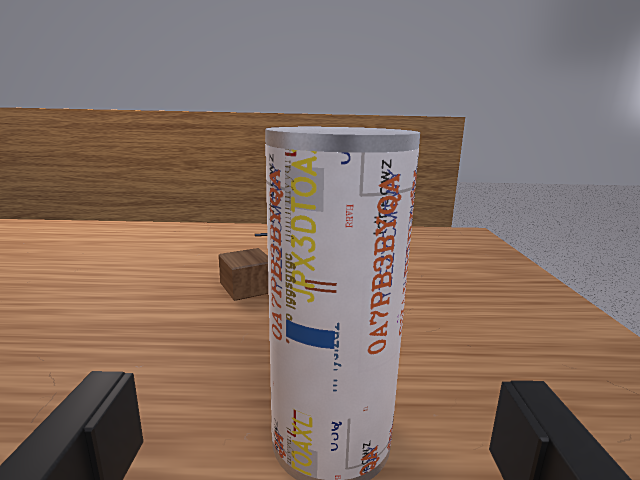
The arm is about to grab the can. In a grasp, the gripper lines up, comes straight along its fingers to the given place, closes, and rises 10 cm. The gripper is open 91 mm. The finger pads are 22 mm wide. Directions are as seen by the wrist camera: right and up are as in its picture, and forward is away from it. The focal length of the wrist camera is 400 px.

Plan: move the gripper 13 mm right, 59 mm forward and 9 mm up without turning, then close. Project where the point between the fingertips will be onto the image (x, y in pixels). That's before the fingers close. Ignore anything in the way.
(349, 327)

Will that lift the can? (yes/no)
yes

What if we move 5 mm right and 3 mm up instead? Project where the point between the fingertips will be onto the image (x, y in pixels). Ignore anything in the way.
(335, 401)

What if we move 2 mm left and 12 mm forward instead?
(310, 393)

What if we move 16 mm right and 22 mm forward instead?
(369, 381)

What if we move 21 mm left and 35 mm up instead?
(236, 276)

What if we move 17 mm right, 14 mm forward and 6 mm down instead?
(375, 410)

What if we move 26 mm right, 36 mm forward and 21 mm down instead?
(392, 428)
